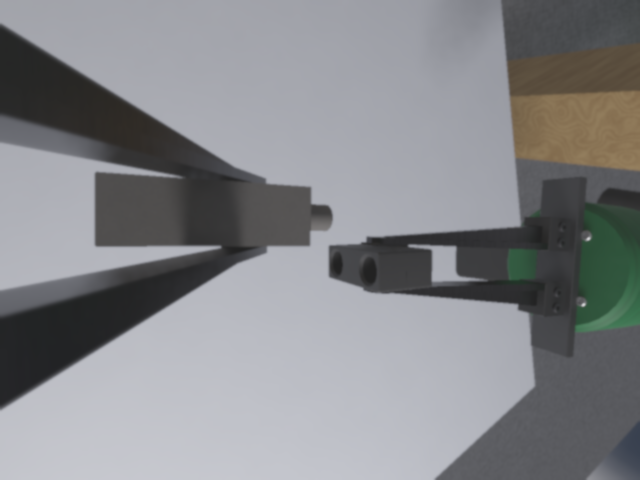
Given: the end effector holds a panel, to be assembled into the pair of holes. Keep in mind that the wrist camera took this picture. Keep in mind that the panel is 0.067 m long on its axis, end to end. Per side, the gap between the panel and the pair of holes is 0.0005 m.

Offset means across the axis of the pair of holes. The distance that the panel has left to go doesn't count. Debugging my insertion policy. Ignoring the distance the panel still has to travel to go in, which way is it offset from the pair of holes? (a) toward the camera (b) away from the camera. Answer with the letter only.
a
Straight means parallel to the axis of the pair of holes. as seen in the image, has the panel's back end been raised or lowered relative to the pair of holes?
it's been raised.
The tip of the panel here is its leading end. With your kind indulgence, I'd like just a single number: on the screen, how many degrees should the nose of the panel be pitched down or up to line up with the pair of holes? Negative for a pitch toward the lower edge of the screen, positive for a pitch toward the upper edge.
+2°
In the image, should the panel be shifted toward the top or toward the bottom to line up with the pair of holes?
Toward the bottom
